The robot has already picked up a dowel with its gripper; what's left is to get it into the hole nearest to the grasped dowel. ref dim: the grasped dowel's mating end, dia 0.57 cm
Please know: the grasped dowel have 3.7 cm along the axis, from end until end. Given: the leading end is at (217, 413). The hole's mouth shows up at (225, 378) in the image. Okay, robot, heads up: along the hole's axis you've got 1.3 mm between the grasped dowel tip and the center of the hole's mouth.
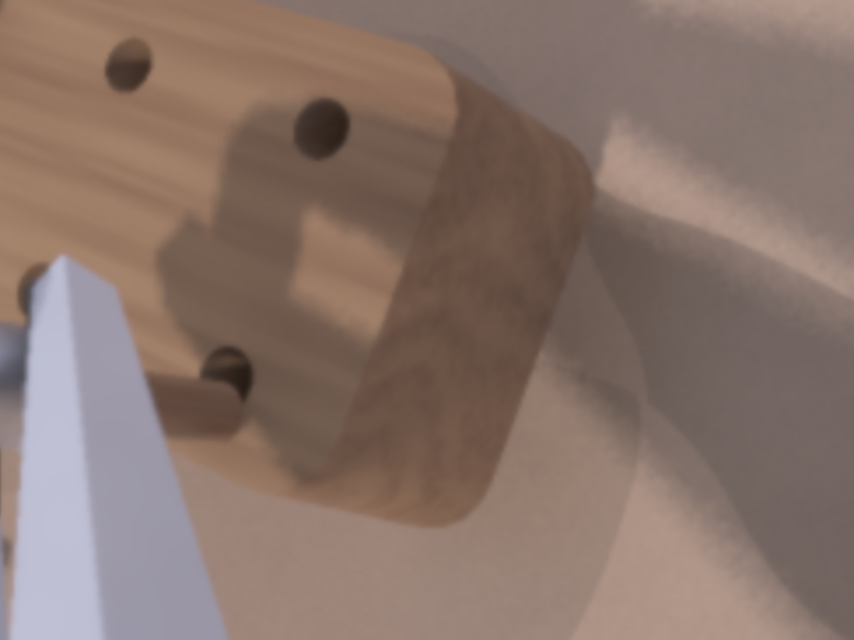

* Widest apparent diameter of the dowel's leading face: 63 px
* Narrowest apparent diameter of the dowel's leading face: 49 px
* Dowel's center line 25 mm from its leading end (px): (33, 388)
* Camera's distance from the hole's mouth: 17.5 cm
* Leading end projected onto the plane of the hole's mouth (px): (225, 415)
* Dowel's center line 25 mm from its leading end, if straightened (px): (51, 368)

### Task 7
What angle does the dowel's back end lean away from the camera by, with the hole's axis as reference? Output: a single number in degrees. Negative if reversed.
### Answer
3

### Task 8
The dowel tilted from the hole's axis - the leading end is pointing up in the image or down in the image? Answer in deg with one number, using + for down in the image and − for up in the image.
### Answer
-5

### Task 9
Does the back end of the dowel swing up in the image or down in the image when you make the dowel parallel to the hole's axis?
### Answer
Up

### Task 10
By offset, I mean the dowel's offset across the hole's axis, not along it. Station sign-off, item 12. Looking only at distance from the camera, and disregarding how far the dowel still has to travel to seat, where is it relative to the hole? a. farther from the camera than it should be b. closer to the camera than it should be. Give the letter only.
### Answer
b

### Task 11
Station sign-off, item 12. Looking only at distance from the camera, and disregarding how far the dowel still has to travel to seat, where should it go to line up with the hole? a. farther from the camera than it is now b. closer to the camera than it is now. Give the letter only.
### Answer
a

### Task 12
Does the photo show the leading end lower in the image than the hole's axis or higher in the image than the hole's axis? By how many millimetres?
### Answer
Lower, 3.2 mm

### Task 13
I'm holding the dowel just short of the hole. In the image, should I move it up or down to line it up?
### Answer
up
